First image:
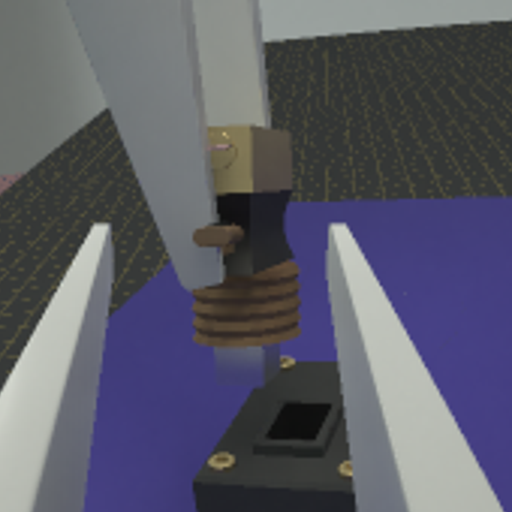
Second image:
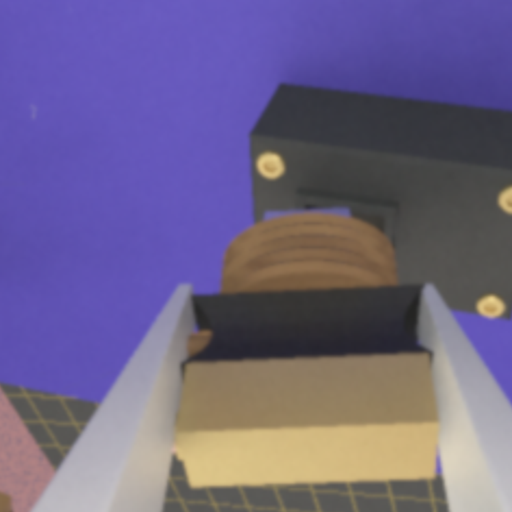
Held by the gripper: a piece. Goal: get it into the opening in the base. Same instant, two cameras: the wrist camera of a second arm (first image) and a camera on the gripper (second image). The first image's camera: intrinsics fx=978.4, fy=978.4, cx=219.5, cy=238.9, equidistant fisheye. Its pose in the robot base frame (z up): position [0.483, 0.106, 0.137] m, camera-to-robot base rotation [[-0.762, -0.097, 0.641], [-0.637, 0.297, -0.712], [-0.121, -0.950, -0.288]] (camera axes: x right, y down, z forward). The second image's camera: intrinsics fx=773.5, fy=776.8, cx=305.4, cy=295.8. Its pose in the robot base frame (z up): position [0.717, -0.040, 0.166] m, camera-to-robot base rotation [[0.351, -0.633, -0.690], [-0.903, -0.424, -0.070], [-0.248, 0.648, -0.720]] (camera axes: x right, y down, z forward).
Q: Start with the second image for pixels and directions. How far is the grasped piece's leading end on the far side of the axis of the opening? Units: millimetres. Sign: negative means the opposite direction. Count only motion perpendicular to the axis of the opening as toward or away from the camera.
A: -7.6
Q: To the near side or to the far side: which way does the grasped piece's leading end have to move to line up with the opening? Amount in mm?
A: 7.6 mm to the far side
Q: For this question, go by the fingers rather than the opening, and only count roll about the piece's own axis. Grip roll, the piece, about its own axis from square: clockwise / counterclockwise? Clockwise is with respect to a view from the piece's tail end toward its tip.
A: Counterclockwise
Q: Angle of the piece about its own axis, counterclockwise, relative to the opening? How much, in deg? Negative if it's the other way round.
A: +4
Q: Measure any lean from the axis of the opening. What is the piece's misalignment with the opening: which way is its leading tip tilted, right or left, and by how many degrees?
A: Left, 14 degrees
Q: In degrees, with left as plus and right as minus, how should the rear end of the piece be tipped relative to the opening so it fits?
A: +14°
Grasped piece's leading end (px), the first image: [249, 378]
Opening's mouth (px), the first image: [299, 420]
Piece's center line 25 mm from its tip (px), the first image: [246, 269]
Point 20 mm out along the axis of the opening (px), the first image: [291, 342]
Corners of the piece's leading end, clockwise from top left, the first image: [217, 385], [236, 371], [279, 372], [262, 386]
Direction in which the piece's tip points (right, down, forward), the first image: [0.03, 1.00, 0.06]
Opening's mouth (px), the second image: [343, 232]
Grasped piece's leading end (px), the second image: [308, 230]
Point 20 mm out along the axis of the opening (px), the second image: [323, 289]
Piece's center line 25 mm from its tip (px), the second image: [308, 314]
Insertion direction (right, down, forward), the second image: [0.25, -0.65, 0.72]
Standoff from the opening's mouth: 13.1 mm
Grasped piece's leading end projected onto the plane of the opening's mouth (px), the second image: [323, 194]
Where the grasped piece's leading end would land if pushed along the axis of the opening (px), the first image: [255, 429]
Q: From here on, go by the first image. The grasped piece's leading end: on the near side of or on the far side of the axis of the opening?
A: Near side
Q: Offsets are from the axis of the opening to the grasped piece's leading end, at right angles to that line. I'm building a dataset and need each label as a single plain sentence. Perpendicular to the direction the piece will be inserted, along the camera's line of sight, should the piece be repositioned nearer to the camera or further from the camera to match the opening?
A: It should be repositioned further from the camera.
